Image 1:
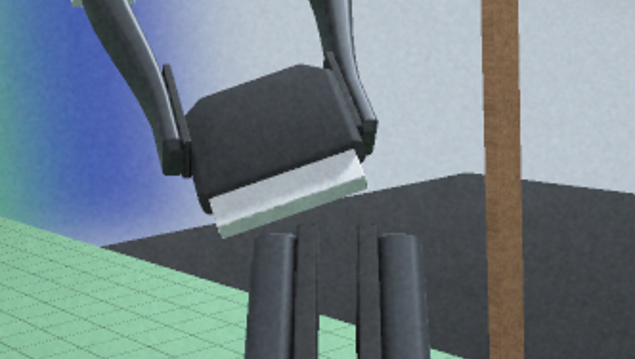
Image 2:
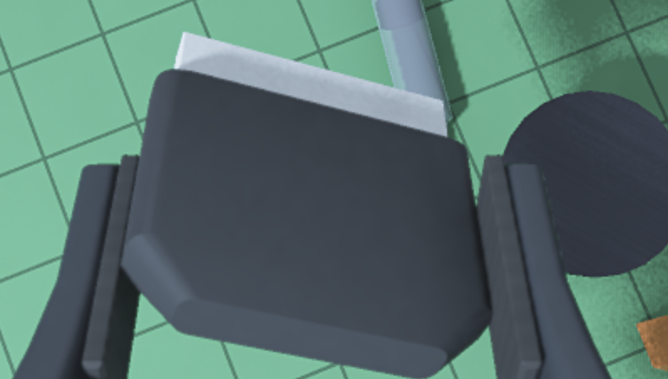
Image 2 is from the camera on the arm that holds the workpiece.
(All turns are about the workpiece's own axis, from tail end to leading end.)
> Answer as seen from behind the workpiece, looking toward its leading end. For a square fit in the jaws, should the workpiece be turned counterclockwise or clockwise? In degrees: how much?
counterclockwise, 18°
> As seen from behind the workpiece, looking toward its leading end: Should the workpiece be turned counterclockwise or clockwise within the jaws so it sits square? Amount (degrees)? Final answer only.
counterclockwise, 18°
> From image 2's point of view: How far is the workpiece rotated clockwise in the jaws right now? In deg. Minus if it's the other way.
18
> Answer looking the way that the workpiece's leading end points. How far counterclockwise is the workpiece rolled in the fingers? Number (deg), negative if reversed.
-18
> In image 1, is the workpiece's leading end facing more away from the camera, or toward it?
toward
